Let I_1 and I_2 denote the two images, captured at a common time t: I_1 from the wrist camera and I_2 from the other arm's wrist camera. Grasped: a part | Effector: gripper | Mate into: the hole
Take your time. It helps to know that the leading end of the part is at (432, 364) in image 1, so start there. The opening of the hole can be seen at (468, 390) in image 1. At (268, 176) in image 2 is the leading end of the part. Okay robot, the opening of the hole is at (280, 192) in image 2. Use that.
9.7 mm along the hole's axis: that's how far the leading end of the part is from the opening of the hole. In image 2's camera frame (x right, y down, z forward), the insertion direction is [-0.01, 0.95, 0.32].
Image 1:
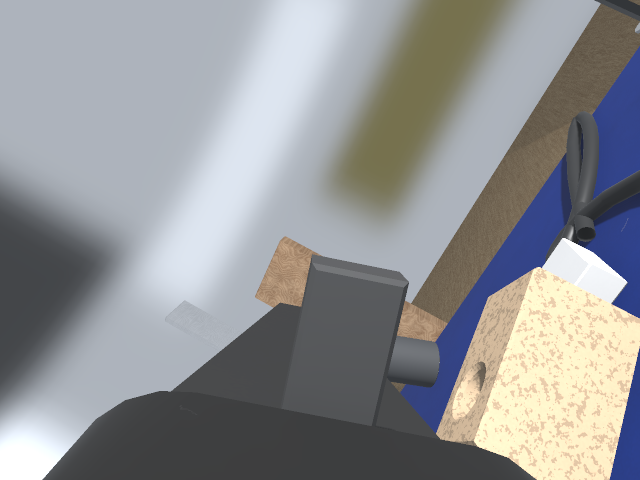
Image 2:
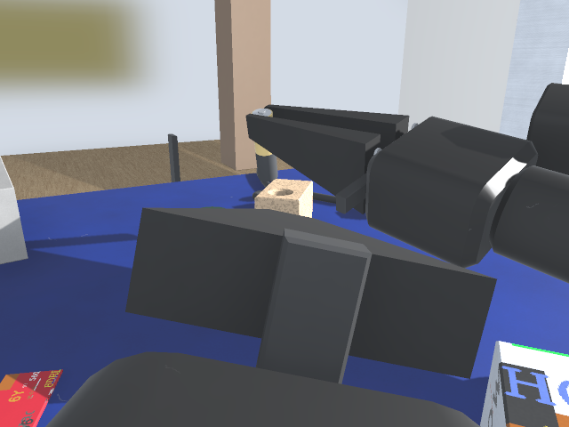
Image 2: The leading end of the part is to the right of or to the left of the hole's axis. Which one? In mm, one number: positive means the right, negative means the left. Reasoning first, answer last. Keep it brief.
Tip at (268, 176), hole at (280, 192)
Gap along the axis ≈ 9.7 mm
Pushed straight in, it lands at (268, 189)
Its miss has a component of 12.5 px to the left
Scale that way ≈ 1.38 px/mm
Offset = 12.5 / 1.38 = 9.1 mm
So: -9.1
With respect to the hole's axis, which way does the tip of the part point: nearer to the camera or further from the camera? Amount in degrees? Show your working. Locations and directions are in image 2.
If it were straight, the part would be seen about 76° from end-on
It's seen about 56° from end-on
Its rear end leans 76 - 56 = 20° nearer to the camera, so its tip points further from the camera
So: Further, 20°
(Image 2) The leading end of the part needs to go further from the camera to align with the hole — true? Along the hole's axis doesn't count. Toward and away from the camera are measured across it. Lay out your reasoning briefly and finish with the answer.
Image 2: tip at (268, 176), hole at (280, 192)
Image 1: tip at (432, 364), hole at (468, 390)
Let g be the gap along the axis, d the offset away from image 2's camera, and s the offset to the right in image 2
s ≈ -9.0 mm
In image 2 it looks 11.3 mm out along the axis: 0.96 g + 0.27 d = 11.3
In image 1 it looks -1.6 mm across the axis (down is positive): -0.86 d - 0.52 s = -1.6
Solving: g = 9.7 mm, d = 7.3 mm
So: No
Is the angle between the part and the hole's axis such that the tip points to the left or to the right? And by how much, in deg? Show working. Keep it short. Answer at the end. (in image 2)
Tip at (268, 176)
50 mm back along its center line: (261, 112)
If it were straight, that would be at (267, 105)
The difference has a component of 5.5 px to the left
At about 1.49 px/mm, that's 5.5 / 1.49 = 3.7 mm
Its rear end leans asin(3.7 / 50) = 4° that way, so its tip points to the right
So: Right, 4°
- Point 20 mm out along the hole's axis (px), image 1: (406, 356)
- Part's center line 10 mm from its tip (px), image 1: (401, 359)
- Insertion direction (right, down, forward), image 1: [0.88, 0.47, -0.09]
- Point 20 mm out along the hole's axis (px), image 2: (280, 164)
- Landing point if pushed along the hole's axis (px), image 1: (459, 379)
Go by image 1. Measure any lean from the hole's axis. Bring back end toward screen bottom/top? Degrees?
Toward screen top, 19°
